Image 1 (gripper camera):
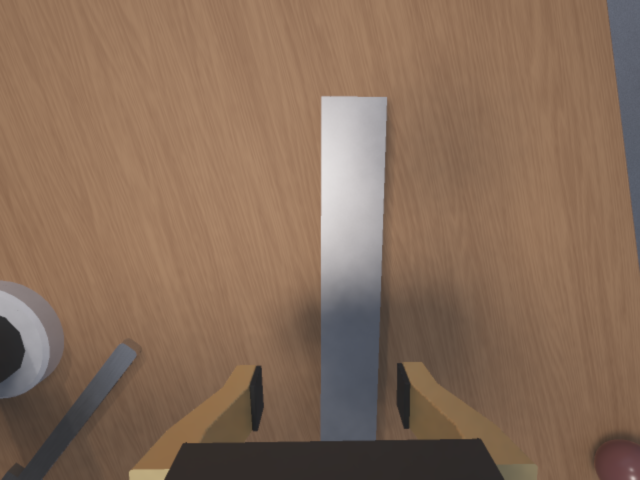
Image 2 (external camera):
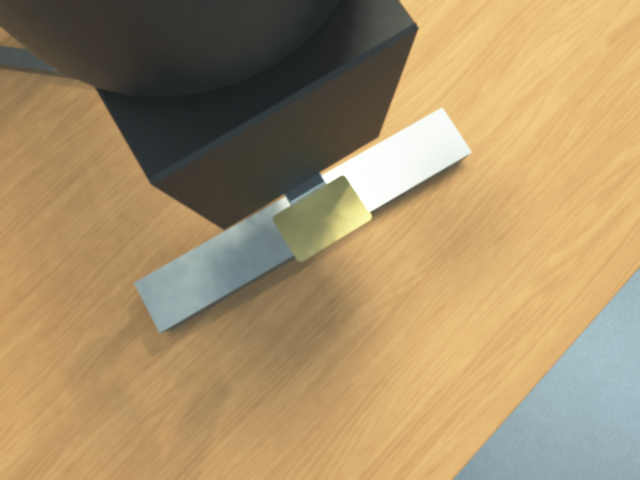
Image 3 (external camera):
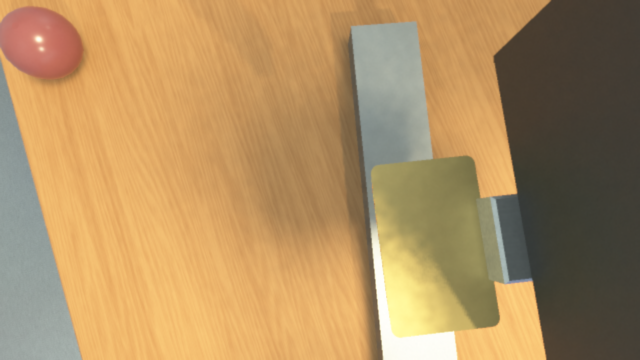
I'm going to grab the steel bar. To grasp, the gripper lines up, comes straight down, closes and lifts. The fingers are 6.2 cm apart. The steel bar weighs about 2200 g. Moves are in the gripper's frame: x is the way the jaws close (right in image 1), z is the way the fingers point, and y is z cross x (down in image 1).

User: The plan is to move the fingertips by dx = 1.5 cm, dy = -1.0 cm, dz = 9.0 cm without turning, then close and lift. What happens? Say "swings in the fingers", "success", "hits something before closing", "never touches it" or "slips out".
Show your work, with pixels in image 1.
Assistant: Open fingertips: (304, 300) and (395, 298)
Their height above the table: 3.3 cm
Way in: clear.
Between the pads: nothing. They close 0.9 cm short of it.
Answer: never touches it
